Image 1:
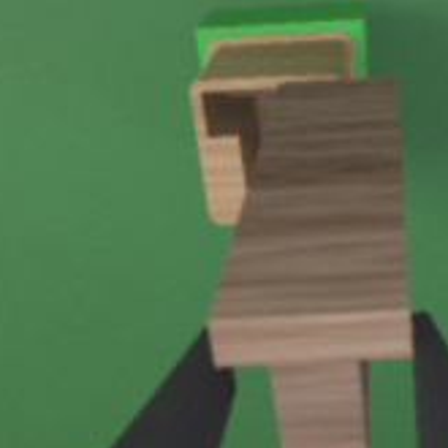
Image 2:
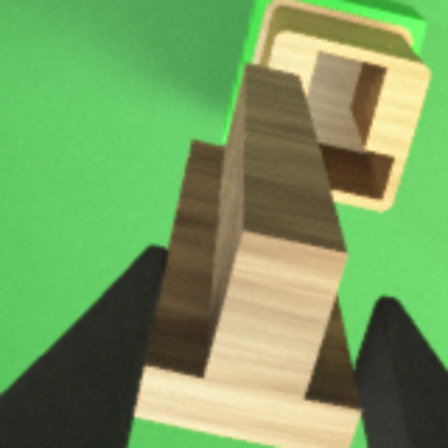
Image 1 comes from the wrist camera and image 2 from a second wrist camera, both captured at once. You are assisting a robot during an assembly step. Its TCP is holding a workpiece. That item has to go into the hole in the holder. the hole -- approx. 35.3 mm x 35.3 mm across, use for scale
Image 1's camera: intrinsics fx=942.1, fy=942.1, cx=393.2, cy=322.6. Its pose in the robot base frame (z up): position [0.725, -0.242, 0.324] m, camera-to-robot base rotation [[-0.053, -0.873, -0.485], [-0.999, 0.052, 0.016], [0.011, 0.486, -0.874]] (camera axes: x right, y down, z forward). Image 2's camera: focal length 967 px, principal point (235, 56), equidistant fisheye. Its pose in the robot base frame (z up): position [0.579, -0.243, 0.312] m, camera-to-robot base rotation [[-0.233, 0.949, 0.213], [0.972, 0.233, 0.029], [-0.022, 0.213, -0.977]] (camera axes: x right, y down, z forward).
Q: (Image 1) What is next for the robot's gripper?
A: Tilt the workpiece's rear end 2° toward the camera, pivoting on its leading end. Move the workpiece 17 mm left and 10 mm away from the camera. Then push it straight in.
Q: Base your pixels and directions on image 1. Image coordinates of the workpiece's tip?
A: (342, 135)
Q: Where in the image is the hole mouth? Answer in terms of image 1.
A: (273, 151)
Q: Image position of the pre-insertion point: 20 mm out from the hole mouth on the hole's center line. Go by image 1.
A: (266, 177)
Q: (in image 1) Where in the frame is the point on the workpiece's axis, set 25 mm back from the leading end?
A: (339, 171)
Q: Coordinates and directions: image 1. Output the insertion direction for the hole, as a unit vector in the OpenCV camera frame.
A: [-0.01, -0.49, 0.87]
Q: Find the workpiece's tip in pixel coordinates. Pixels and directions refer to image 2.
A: (257, 126)
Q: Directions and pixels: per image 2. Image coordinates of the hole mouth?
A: (335, 124)
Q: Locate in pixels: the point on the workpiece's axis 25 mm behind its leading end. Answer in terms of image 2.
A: (259, 153)
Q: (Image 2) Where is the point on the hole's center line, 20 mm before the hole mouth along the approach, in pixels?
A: (342, 147)
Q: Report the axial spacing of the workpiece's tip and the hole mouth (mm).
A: 3
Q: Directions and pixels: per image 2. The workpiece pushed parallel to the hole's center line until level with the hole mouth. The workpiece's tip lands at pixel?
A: (257, 123)
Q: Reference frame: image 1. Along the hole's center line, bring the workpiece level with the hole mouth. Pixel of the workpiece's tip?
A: (343, 132)
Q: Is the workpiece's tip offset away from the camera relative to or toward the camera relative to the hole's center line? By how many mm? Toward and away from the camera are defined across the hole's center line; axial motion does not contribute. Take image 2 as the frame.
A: 3 mm toward
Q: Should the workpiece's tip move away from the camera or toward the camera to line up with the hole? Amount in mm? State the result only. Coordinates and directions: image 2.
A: 3 mm away
